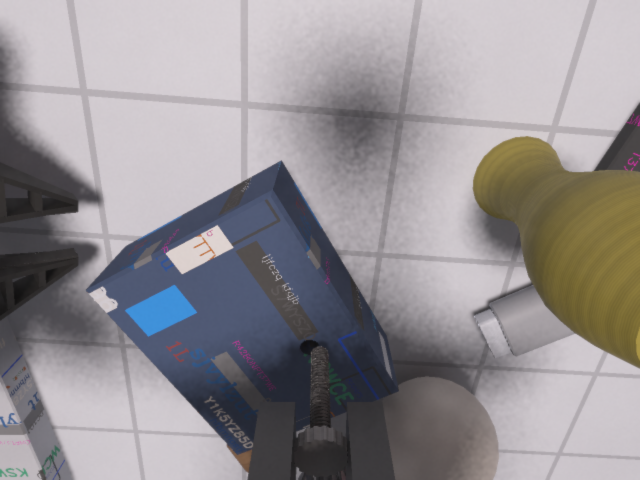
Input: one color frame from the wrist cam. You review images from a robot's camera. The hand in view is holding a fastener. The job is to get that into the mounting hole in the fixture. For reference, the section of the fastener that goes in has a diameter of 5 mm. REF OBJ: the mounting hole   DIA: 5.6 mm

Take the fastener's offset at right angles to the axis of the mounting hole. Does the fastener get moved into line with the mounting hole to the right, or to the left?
left
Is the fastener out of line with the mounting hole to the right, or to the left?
right
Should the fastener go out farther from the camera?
Yes
